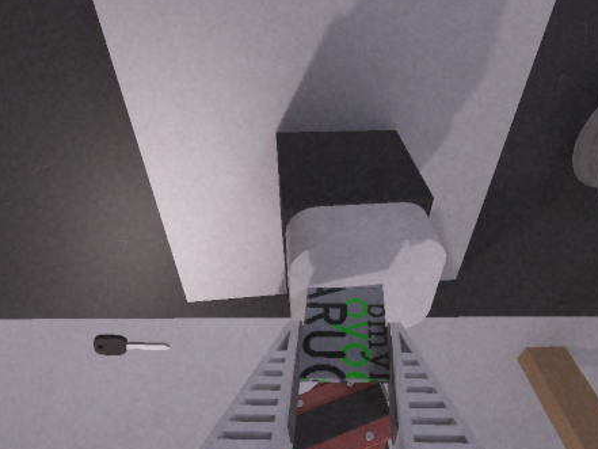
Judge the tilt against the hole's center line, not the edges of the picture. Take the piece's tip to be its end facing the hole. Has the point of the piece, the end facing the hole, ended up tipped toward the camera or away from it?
Away from it

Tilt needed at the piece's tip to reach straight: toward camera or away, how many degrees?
Toward, 2.5°

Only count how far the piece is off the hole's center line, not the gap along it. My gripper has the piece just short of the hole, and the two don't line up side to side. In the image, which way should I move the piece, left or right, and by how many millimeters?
Right, 0.8 mm

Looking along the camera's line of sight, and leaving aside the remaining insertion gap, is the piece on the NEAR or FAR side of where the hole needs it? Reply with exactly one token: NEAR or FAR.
NEAR

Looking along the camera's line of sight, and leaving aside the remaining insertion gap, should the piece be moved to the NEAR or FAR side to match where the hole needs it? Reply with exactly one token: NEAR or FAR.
FAR

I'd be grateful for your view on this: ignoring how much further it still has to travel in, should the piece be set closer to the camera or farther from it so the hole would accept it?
farther

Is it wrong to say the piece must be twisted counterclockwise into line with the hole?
Yes

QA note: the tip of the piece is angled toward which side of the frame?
Right
